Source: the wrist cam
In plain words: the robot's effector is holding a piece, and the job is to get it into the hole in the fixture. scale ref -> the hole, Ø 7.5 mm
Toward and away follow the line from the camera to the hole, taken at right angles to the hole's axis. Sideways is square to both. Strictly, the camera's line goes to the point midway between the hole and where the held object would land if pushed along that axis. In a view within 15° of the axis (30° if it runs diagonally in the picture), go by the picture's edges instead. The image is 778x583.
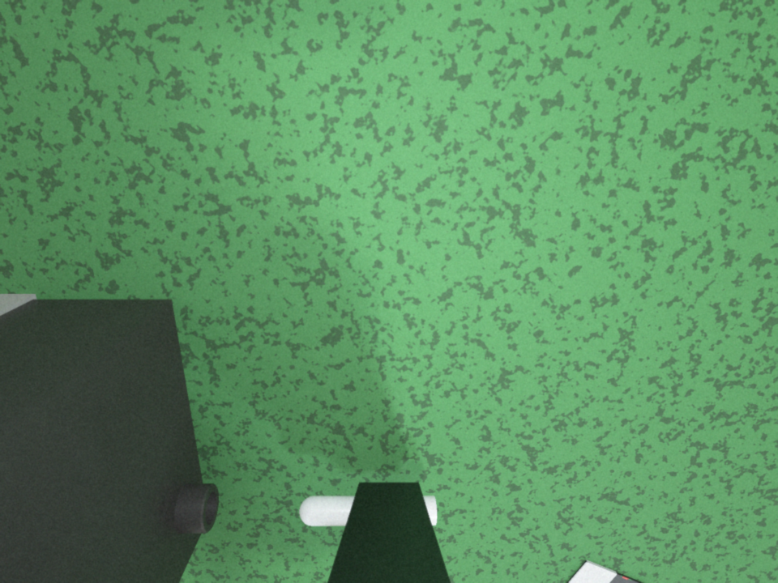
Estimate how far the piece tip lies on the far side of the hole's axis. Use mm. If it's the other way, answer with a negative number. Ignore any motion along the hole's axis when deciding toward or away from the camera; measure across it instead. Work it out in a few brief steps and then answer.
Tip at (299, 510), hole at (211, 507)
Gap along the axis ≈ 22.1 mm
Pushed straight in, it lands at (209, 510)
Its miss has a component of 0.9 px to the near side
Scale that way ≈ 1.4 px/mm
Offset = 0.9 / 1.4 = 0.6 mm
So: -0.6
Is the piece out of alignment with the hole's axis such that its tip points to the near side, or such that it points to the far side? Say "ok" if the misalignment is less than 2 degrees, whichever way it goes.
near side
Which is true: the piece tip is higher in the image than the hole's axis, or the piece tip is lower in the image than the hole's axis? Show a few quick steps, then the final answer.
Tip at (299, 510), hole at (211, 507)
Gap along the axis ≈ 22.1 mm
Pushed straight in, it lands at (209, 510)
Its miss has a component of 2.9 px toward the bottom of the picture
Scale that way ≈ 4.5 px/mm
Offset = 2.9 / 4.5 = 0.6 mm
So: lower
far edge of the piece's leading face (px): (300, 510)
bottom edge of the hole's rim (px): (208, 524)
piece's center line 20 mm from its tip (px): (380, 510)
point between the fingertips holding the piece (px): (388, 503)
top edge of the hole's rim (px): (213, 491)
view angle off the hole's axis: 71 degrees
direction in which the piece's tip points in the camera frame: [-1.00, -0.02, -0.06]
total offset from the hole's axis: 0.9 mm
